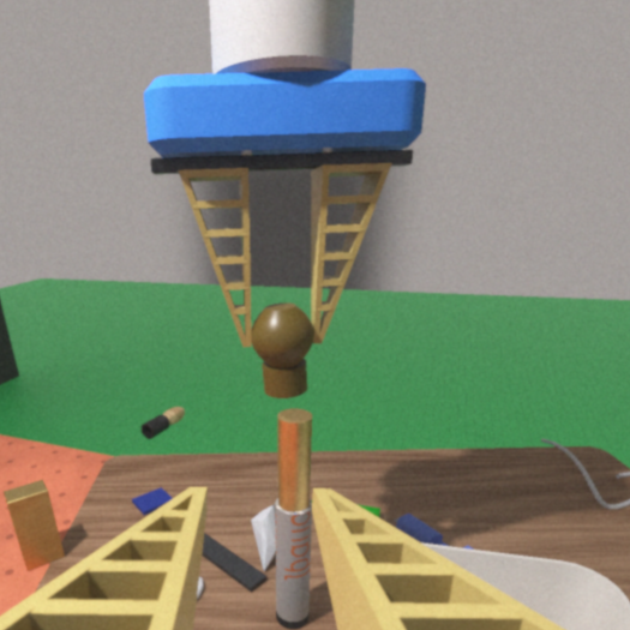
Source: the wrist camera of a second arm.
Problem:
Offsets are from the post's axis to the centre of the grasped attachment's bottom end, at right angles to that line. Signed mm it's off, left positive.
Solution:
5 mm
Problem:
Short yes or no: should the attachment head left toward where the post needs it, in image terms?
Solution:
No
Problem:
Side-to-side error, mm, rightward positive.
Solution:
-5 mm
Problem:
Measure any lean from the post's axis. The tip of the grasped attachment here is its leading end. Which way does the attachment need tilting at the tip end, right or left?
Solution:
Left
